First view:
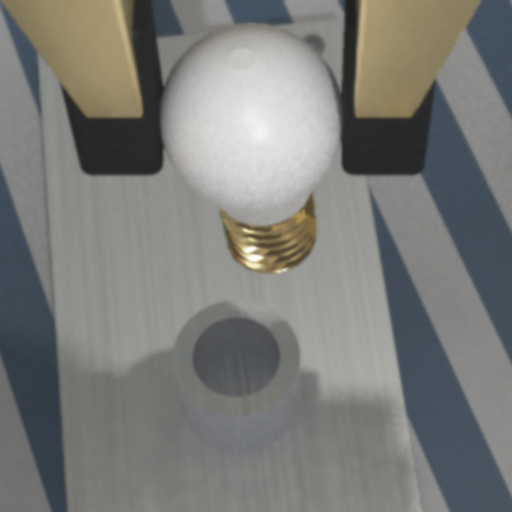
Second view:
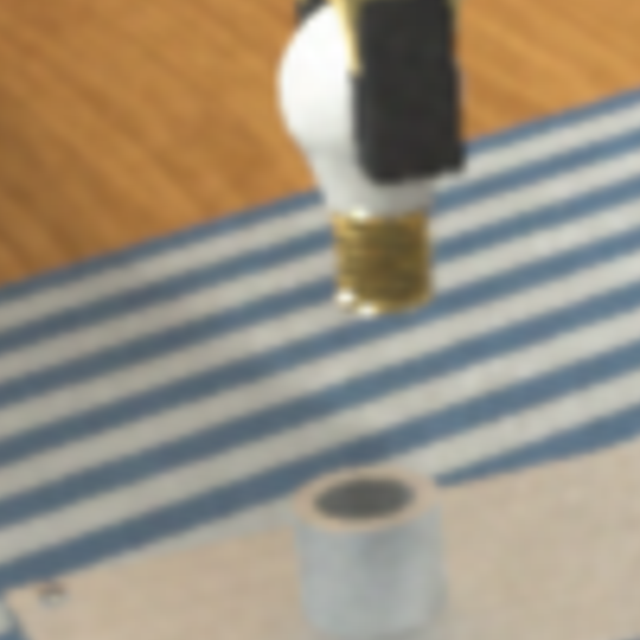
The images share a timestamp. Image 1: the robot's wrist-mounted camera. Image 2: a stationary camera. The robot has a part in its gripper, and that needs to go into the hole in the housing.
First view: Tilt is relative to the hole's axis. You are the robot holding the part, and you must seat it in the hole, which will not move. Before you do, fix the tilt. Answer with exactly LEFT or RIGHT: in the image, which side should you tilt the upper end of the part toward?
RIGHT
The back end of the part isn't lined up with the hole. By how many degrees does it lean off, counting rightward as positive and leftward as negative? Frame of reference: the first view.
-4°
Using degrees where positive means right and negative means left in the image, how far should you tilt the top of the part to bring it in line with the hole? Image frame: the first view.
4°
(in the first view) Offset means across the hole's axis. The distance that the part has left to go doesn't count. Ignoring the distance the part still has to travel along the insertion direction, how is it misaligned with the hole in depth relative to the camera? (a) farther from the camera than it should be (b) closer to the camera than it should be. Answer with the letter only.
a
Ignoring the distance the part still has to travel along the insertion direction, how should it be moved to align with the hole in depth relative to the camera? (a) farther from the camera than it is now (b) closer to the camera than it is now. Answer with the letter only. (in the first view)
b
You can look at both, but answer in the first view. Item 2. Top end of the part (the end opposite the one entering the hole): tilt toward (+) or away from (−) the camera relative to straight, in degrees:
-3°
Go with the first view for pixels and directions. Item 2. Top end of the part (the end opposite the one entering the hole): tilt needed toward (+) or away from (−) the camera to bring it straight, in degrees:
3°
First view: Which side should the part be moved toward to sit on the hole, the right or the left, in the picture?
left
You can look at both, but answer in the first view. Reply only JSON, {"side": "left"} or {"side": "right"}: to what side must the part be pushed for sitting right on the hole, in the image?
{"side": "left"}
